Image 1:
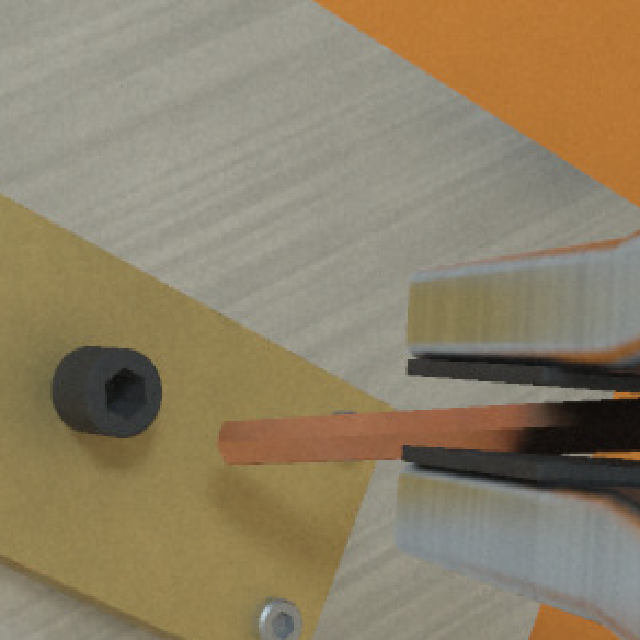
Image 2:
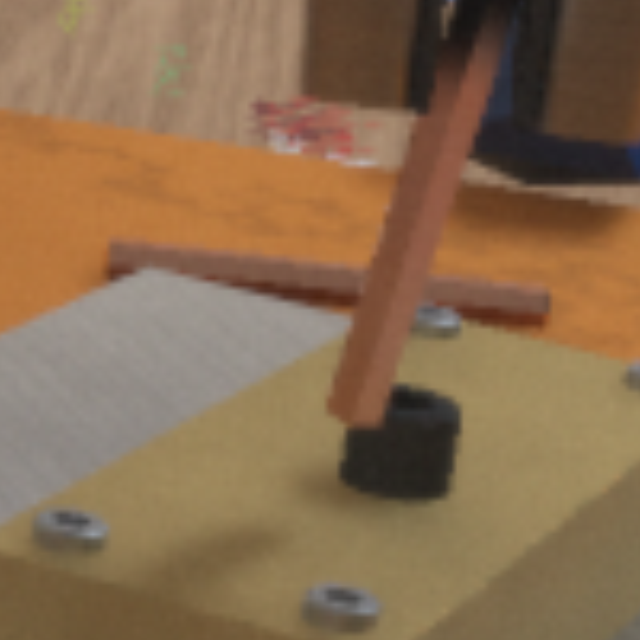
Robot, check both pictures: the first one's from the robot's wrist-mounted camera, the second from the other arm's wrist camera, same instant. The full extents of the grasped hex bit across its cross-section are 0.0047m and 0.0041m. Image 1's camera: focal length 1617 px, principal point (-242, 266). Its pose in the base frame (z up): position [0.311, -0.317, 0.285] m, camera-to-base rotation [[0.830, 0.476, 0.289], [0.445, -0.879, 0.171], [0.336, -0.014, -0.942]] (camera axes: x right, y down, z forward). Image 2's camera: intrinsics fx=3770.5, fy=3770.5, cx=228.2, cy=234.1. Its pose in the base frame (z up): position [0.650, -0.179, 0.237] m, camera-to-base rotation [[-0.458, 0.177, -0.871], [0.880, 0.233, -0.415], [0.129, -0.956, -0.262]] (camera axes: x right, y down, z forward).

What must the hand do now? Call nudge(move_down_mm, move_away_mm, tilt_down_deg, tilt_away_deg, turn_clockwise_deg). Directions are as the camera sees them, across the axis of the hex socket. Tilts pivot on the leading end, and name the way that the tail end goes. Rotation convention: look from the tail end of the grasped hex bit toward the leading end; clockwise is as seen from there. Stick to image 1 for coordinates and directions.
nudge(-3.5, -11.1, 9, -17, 20)
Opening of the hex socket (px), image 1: (125, 393)
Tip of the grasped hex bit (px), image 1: (229, 443)
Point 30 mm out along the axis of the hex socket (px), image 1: (334, 416)
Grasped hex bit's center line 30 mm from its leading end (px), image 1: (531, 429)
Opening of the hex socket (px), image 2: (406, 400)
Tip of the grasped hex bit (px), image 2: (352, 412)
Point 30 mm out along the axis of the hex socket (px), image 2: (463, 23)
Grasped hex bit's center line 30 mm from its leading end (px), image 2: (461, 76)
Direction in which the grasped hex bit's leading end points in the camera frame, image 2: [-0.24, 0.81, 0.54]
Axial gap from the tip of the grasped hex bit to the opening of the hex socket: 1.9 mm
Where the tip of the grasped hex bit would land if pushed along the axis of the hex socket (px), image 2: (349, 435)
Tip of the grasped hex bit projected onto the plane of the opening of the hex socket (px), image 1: (218, 441)
